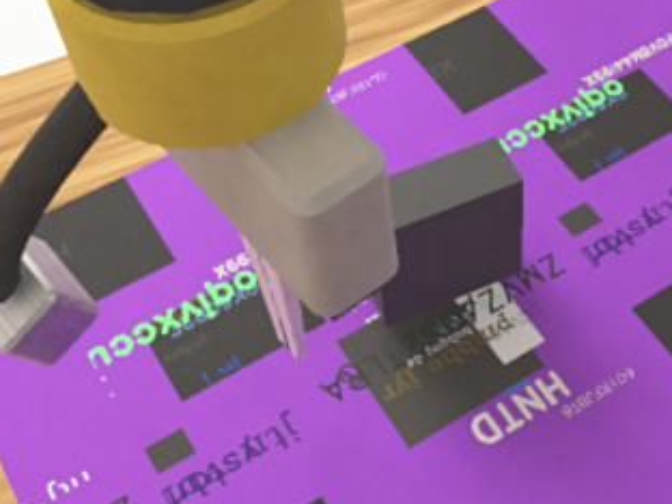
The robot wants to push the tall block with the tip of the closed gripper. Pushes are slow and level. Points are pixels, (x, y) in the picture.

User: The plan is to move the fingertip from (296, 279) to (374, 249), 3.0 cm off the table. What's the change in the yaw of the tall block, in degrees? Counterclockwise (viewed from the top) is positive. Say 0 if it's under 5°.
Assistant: 0
